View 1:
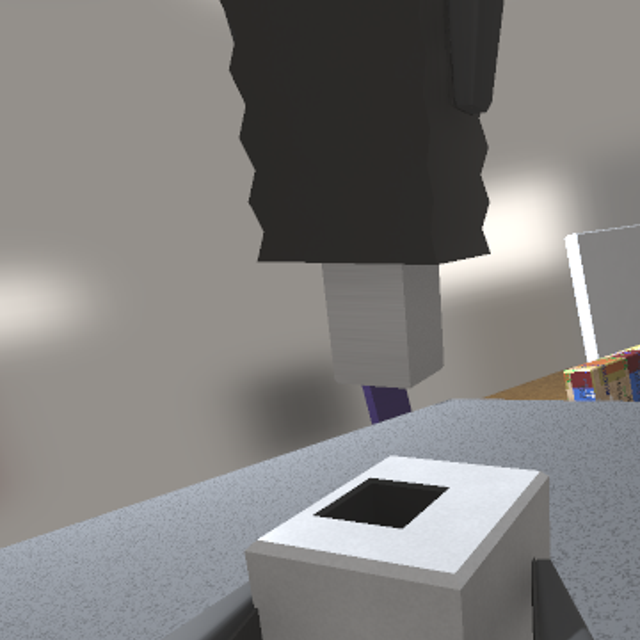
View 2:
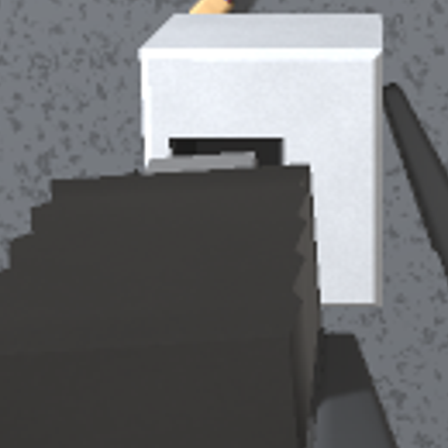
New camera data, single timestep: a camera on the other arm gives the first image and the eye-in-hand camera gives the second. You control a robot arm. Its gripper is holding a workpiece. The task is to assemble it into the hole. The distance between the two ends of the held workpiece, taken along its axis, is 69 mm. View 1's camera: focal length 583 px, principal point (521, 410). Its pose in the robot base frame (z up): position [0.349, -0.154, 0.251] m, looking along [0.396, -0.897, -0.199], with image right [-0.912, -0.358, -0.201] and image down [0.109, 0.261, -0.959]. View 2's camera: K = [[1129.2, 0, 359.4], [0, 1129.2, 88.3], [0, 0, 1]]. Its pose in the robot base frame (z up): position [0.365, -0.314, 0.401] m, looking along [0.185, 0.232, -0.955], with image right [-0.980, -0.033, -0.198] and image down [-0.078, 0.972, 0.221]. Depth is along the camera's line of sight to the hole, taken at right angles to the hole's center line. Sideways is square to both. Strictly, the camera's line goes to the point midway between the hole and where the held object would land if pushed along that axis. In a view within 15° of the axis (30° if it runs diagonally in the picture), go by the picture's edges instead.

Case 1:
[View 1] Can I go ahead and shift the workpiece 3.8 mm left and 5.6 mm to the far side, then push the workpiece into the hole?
Not yet. That move goes the wrong way. Tilt the workpiece's tail end 3° to the far side, pivoting on its leading end. Turn it 3° clockwise, as seen from its tail end. Move the workpiece 3.8 mm left and 5.6 mm to the near side. Then push it straight in.
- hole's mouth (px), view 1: (384, 500)
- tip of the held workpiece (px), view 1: (392, 375)
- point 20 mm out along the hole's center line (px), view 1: (375, 408)
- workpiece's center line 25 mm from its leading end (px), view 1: (382, 250)
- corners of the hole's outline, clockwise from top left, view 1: (318, 514), (371, 479), (444, 488), (400, 526)
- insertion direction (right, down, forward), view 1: [0.03, 0.96, 0.27]
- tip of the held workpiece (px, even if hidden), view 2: (208, 202)
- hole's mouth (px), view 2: (227, 192)
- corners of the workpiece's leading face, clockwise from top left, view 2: (153, 159), (253, 152), (261, 244), (164, 250)
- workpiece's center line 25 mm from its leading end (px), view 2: (189, 270)
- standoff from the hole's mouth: 25.1 mm
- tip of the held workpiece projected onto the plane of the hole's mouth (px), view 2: (227, 156)
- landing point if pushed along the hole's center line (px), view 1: (401, 488)
